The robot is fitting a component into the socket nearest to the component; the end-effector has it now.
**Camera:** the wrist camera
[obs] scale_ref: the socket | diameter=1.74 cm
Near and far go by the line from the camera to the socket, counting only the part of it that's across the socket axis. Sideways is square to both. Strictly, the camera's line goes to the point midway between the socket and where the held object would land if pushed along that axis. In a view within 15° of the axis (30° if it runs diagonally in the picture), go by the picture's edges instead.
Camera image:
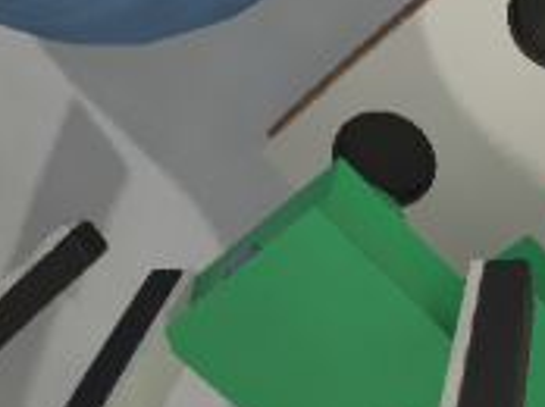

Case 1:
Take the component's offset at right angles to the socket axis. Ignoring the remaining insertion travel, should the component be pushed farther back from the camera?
No.
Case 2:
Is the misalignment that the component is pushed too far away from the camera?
Yes
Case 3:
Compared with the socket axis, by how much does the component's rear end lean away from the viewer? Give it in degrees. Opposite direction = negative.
1
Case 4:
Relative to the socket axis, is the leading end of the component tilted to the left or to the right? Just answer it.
Left
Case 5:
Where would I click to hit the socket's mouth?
(383, 161)
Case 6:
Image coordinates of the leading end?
(362, 222)
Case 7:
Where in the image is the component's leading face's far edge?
(344, 253)
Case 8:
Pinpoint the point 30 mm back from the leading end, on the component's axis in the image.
(316, 334)
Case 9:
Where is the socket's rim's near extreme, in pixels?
(405, 122)
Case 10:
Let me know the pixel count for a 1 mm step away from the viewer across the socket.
5.0
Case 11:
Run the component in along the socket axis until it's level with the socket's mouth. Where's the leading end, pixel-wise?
(379, 191)
